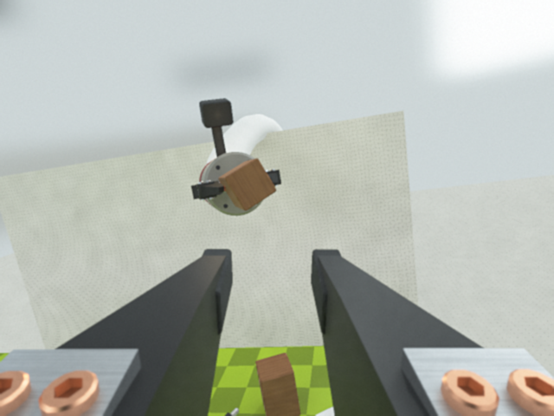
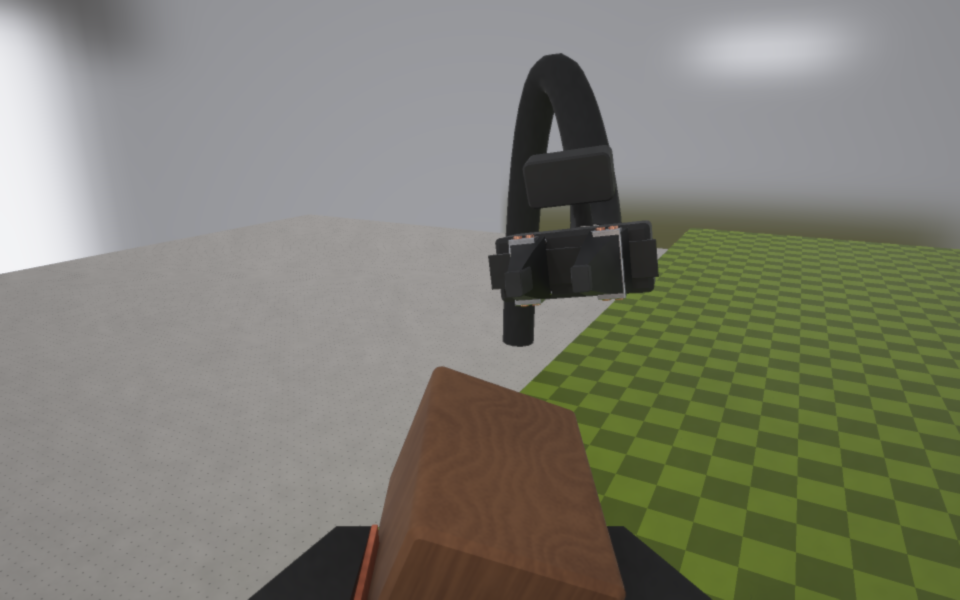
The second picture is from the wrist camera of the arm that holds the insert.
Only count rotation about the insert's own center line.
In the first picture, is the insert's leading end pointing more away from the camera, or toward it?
toward

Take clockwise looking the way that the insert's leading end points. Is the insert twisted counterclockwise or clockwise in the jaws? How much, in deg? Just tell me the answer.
clockwise, 21.2°

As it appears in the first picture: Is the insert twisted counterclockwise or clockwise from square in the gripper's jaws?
counterclockwise

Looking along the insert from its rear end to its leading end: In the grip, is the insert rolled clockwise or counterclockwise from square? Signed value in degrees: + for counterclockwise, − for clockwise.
-21.2
